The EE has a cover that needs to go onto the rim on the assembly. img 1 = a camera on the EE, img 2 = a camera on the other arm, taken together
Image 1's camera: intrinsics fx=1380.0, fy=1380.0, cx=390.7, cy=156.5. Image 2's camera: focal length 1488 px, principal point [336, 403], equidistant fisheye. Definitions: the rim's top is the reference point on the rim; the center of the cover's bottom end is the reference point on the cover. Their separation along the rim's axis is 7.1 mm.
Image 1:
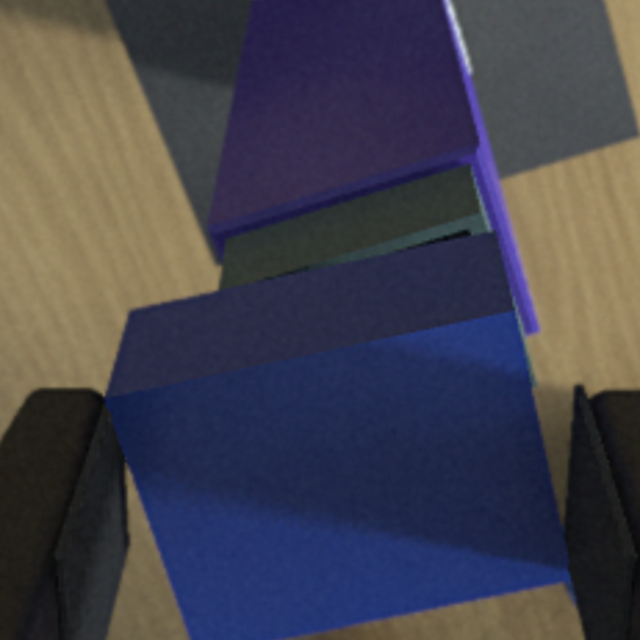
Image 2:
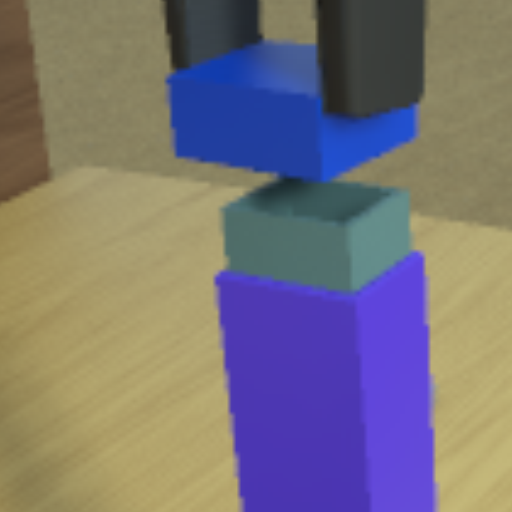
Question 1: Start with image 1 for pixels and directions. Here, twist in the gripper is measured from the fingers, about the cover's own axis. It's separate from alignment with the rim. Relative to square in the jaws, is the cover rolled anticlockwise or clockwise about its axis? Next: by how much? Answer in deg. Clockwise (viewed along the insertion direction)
Anticlockwise, 14°
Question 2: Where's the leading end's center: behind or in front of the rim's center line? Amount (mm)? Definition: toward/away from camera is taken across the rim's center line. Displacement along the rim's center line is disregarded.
Behind, 0.4 mm
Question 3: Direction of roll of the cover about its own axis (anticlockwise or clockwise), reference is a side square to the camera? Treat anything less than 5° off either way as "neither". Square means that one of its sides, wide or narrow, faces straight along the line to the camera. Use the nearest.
Anticlockwise
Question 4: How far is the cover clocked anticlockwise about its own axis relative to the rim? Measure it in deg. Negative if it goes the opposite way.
-5
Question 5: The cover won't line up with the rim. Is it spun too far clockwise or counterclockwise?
It's spun 5° too far clockwise.
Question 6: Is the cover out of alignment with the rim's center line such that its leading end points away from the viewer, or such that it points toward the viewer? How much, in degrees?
0°
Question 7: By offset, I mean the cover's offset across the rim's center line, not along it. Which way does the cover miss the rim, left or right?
left
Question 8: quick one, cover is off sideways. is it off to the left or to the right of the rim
to the left
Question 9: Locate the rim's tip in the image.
[380, 341]
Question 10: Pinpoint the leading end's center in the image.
[346, 395]
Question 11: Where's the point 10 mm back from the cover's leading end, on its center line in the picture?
[347, 474]
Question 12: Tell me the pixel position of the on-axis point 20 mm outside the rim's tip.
[390, 494]
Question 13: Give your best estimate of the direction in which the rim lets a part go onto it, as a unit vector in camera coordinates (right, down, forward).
[-0.04, -0.38, 0.92]
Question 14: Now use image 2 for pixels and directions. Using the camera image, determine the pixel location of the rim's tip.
[314, 198]
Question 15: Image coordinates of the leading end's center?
[296, 148]
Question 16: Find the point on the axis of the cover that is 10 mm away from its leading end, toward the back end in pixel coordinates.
[290, 79]
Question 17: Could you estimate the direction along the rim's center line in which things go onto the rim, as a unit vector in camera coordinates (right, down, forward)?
[0.07, 0.89, 0.46]
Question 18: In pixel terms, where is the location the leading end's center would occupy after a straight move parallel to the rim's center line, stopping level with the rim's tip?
[300, 195]
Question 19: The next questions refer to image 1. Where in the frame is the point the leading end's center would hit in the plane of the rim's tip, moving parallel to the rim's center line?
[345, 346]
